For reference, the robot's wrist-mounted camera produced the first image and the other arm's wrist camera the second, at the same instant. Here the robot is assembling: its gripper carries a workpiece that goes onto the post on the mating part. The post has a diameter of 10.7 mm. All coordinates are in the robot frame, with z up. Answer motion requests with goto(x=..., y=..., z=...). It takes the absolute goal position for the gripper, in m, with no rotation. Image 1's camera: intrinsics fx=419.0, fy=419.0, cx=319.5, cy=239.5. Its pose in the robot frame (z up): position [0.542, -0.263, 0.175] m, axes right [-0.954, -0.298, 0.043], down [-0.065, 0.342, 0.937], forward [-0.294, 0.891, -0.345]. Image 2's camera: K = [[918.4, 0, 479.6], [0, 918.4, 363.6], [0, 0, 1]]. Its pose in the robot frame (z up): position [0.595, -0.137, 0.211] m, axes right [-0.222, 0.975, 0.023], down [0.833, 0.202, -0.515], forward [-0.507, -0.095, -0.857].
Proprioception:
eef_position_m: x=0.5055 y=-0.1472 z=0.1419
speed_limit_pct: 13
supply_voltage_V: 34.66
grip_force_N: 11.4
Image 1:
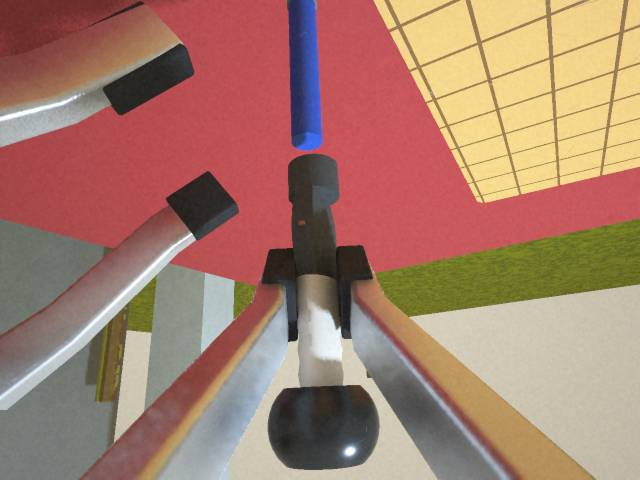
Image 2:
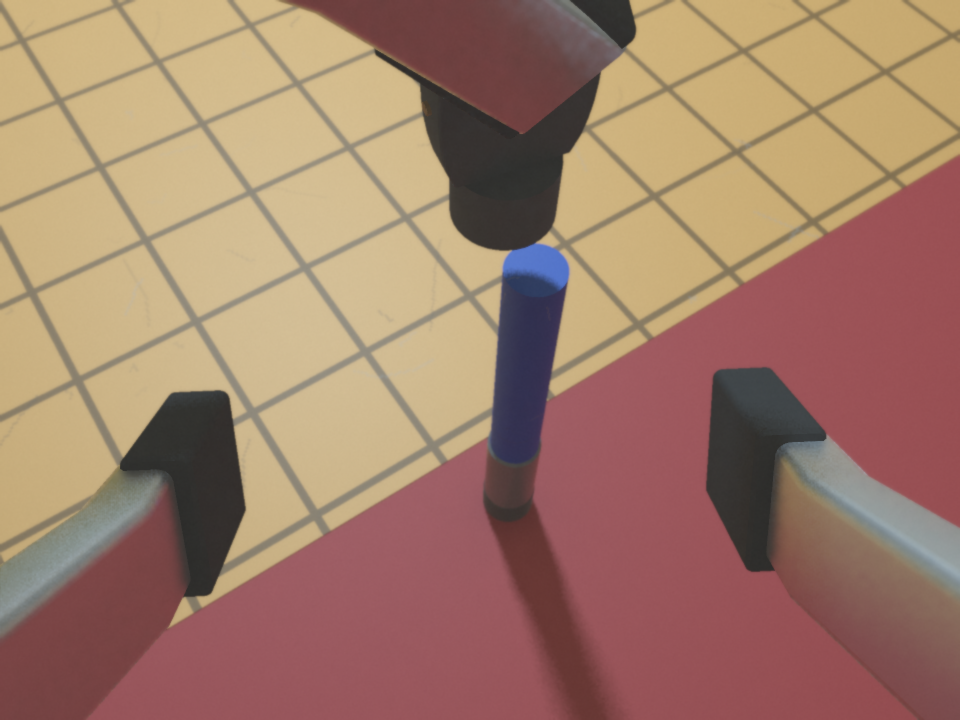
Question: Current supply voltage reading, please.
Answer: 34.66 V

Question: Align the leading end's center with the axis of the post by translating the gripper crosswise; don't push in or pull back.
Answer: goto(x=0.5053, y=-0.1412, z=0.1419)

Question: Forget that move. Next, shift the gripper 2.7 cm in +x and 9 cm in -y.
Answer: goto(x=0.5325, y=-0.2372, z=0.1419)
